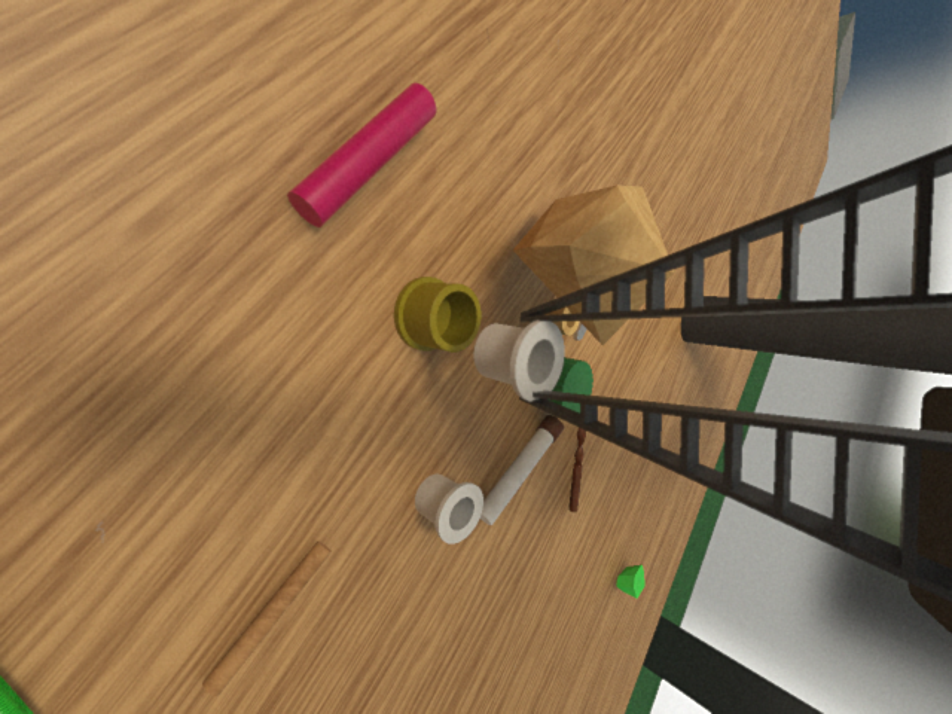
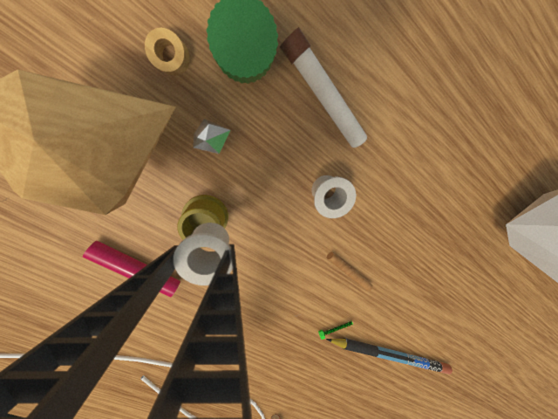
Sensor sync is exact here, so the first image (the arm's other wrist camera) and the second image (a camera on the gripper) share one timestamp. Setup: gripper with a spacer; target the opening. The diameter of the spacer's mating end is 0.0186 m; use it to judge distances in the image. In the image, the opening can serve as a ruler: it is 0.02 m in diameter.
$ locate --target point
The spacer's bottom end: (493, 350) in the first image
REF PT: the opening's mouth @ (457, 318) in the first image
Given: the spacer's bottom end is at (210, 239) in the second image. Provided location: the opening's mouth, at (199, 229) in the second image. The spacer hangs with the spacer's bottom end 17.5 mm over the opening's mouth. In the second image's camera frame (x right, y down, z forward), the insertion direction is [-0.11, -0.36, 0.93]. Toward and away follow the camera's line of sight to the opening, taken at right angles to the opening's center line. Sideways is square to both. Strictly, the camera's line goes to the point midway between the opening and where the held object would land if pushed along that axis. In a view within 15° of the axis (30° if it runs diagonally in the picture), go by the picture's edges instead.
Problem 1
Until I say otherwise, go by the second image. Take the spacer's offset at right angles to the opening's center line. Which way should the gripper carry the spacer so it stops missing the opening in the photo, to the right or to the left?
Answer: It should carry it to the left.
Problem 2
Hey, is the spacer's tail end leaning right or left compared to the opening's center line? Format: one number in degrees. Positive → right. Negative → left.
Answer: +1
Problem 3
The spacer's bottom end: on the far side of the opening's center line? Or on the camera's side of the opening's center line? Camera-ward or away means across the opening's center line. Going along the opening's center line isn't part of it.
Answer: camera's side
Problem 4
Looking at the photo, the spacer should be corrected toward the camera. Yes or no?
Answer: No
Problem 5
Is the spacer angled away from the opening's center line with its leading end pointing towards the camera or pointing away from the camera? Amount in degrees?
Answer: 1° away
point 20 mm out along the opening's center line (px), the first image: (498, 324)
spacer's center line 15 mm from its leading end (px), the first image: (528, 358)
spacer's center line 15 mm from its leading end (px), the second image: (206, 255)
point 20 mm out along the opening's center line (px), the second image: (191, 246)
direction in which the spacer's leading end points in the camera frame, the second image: [-0.13, -0.35, 0.93]
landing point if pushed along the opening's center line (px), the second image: (215, 224)
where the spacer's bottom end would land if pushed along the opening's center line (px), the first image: (458, 343)
